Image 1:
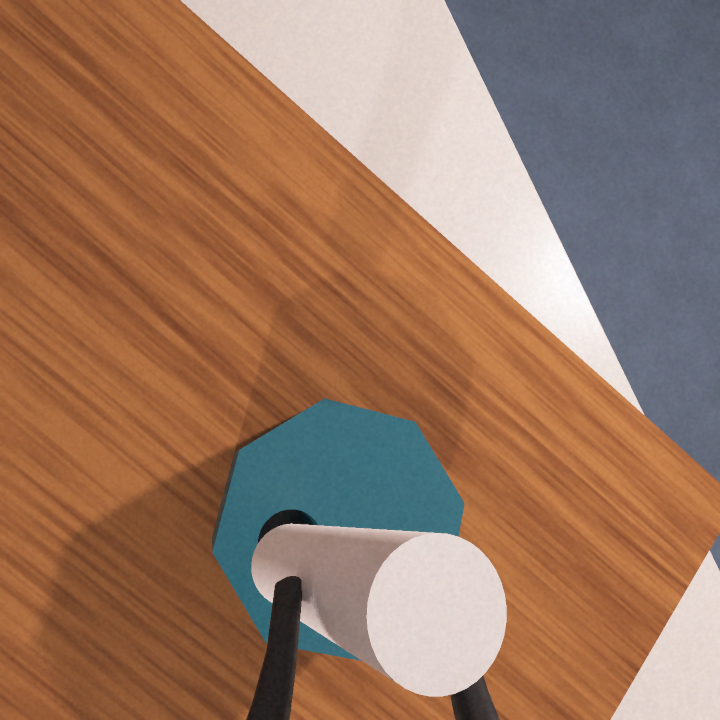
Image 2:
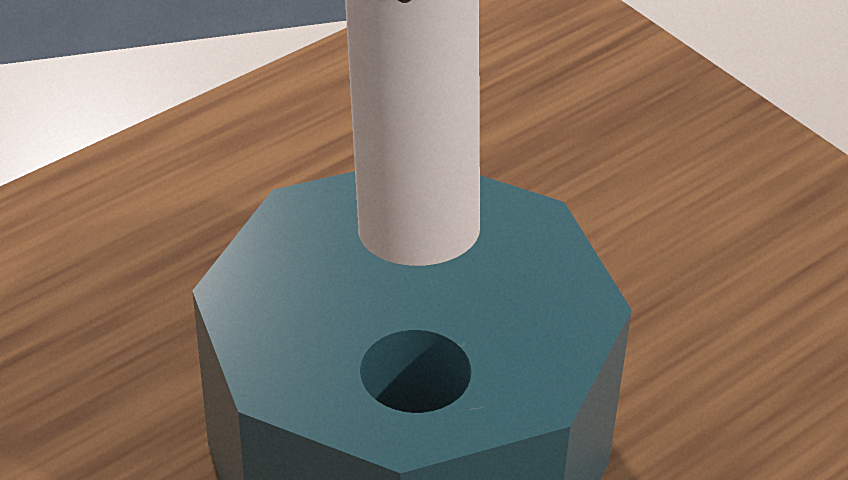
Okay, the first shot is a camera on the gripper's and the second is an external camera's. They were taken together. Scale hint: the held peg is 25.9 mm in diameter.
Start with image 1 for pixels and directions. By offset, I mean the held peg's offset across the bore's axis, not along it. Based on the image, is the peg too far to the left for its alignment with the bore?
Yes
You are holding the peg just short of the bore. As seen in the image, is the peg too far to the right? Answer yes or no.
No
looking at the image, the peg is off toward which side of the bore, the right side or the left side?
the left side
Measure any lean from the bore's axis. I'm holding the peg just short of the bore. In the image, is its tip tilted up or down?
Down
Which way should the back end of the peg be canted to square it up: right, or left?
It should be canted left.
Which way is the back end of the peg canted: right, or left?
It's canted right.
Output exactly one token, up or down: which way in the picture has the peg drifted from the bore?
down
